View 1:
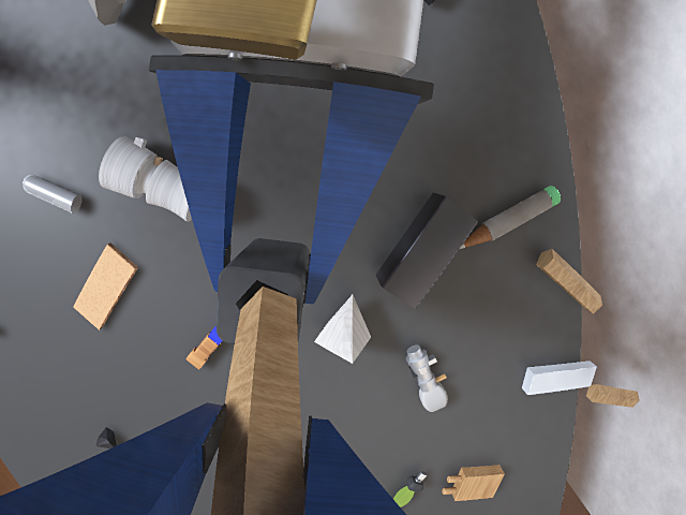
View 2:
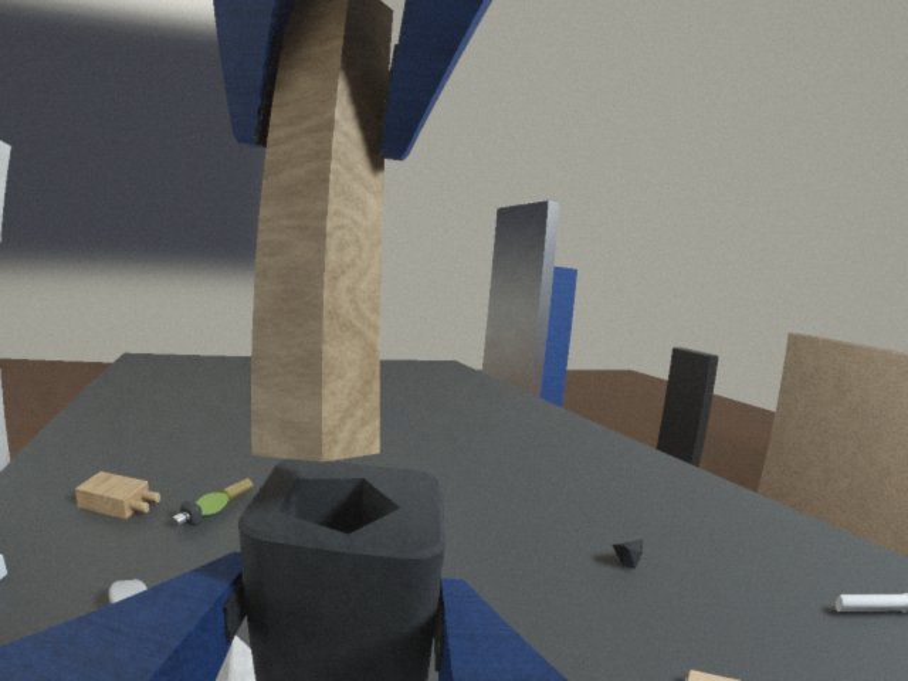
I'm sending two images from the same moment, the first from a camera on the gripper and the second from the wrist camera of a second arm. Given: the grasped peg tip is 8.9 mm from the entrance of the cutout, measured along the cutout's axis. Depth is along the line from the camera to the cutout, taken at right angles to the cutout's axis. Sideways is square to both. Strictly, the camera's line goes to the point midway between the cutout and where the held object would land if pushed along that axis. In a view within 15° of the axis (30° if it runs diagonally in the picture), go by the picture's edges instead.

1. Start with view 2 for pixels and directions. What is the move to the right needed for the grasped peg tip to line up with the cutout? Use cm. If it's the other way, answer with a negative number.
0.38

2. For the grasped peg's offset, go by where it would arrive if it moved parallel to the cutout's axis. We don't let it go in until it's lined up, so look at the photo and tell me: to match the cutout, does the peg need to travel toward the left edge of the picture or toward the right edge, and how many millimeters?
Toward the right edge, 3.8 mm

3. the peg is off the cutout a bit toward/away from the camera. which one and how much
toward, 1.4 mm

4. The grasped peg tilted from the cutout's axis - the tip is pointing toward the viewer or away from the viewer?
Toward

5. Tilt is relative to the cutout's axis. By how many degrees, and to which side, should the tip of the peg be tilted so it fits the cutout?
3° to the left

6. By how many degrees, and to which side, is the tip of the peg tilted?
3° to the right
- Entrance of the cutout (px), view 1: [263, 307]
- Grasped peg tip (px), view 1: [270, 311]
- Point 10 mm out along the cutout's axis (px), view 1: [259, 317]
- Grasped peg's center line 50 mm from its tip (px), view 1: [263, 435]
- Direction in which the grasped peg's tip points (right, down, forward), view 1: [-0.12, -0.44, 0.89]
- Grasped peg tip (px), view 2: [314, 451]
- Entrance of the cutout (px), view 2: [337, 501]
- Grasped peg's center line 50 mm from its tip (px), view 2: [325, 134]
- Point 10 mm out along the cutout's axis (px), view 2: [339, 442]
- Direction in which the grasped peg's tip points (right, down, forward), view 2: [0.00, 1.00, -0.08]
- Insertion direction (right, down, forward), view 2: [-0.11, 0.98, 0.16]
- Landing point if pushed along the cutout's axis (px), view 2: [313, 504]
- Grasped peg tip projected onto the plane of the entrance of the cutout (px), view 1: [273, 303]
